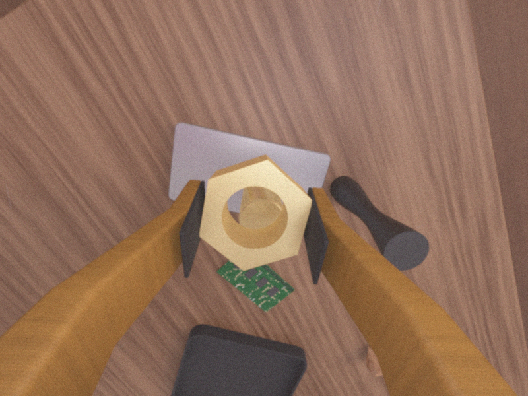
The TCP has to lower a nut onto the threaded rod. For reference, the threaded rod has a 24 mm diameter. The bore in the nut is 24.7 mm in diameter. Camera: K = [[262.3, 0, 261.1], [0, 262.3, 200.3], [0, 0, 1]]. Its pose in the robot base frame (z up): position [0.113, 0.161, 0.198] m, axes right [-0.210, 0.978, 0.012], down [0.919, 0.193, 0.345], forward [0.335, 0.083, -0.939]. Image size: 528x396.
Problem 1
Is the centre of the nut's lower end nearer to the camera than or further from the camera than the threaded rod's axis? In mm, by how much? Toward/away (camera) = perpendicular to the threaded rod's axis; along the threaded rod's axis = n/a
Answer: Nearer, 12.8 mm
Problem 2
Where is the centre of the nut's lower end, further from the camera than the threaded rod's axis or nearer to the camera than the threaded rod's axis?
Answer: Nearer
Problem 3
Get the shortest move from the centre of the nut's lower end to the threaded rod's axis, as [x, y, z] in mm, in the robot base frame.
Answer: [11.9, 5.9, 0.0]
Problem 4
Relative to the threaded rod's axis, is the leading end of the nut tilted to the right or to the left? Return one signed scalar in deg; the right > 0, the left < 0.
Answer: 0
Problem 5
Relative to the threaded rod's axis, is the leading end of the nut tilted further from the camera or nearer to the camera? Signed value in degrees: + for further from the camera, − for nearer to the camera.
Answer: +4
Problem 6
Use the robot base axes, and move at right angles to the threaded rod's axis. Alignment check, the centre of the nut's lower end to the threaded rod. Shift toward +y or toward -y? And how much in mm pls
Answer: +y, 5.9 mm
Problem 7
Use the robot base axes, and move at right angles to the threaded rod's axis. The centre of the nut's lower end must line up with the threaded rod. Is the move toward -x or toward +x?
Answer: +x
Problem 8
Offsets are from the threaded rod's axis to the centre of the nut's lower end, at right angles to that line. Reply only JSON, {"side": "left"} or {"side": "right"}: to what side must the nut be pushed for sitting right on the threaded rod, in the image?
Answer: {"side": "right"}
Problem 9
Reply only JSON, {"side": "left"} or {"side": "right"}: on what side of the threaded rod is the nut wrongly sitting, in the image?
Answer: {"side": "left"}
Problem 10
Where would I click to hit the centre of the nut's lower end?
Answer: (255, 203)
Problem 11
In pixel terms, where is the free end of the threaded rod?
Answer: (262, 221)
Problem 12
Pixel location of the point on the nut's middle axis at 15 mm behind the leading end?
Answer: (255, 214)
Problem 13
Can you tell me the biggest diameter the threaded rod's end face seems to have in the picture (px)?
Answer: 44 px
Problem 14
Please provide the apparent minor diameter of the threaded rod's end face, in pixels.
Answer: 40 px
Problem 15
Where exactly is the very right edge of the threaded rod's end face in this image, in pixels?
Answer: (283, 220)
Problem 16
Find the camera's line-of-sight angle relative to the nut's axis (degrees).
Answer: 16°
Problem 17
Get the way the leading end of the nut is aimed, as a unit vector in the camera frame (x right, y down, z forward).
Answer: [-0.02, -0.27, 0.96]
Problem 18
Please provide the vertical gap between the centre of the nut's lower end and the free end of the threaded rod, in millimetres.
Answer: 9.0 mm
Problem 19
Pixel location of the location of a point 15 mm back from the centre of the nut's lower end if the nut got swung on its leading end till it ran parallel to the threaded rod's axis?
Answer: (254, 216)
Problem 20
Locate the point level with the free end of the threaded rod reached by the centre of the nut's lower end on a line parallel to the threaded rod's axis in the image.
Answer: (255, 196)
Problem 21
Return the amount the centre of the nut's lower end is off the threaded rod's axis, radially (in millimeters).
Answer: 13.2 mm
